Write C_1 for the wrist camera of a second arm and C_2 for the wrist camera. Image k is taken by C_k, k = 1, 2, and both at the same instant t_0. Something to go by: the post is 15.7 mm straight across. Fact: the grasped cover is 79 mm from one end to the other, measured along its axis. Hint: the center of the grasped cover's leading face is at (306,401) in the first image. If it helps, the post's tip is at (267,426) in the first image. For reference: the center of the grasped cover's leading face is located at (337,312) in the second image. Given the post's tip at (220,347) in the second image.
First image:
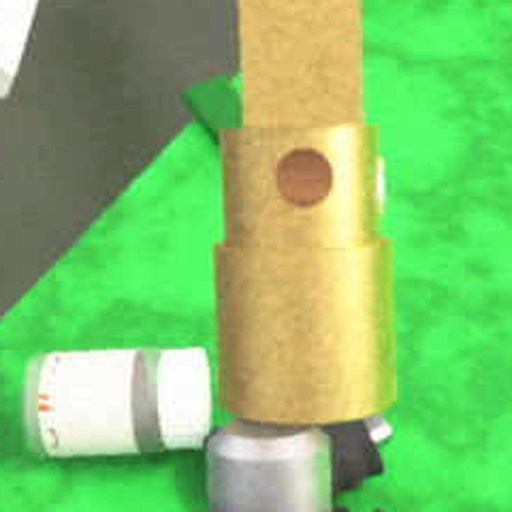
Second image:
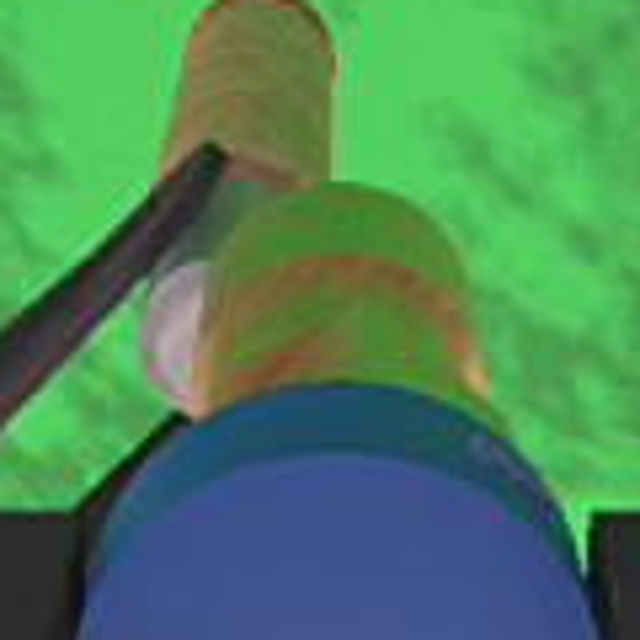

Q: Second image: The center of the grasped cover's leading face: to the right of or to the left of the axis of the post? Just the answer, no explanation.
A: right

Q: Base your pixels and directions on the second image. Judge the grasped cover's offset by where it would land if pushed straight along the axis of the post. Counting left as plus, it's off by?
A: -10.4 mm

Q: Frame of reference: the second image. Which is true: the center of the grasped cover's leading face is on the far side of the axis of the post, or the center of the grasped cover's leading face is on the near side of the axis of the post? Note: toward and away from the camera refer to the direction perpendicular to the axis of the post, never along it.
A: near side

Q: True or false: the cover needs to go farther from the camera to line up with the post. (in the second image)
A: True
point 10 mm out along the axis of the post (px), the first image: (265,348)
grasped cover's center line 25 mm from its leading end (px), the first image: (301,220)
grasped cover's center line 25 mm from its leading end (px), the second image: (337,405)
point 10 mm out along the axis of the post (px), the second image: (215,384)
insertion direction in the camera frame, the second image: [0.00, -0.41, 0.91]
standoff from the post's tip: 0.5 mm
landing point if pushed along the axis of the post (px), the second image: (337,310)
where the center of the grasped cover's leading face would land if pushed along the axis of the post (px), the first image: (306,405)
